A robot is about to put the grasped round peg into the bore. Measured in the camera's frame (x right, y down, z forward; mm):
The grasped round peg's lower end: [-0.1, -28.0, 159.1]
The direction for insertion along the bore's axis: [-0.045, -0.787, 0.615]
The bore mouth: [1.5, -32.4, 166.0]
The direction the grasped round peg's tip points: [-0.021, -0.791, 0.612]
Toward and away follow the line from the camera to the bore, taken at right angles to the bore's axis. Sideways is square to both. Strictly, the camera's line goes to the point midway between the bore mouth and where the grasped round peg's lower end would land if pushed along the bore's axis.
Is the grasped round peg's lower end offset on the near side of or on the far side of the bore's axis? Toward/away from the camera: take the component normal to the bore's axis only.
Near side

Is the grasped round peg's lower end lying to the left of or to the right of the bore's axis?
Left

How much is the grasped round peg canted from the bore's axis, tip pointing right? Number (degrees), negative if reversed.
1
